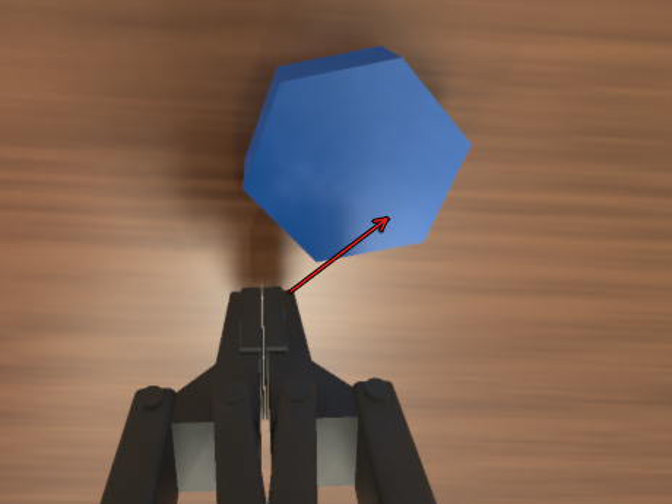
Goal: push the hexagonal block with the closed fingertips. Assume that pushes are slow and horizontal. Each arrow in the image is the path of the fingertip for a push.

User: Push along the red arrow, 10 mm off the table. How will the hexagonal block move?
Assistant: It slides, and turns counterclockwise by about 35° (seen from above).

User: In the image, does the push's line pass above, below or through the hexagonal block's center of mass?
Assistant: Below it

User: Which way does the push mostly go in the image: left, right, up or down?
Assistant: right

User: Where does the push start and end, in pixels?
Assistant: From (290, 291) to (386, 218)
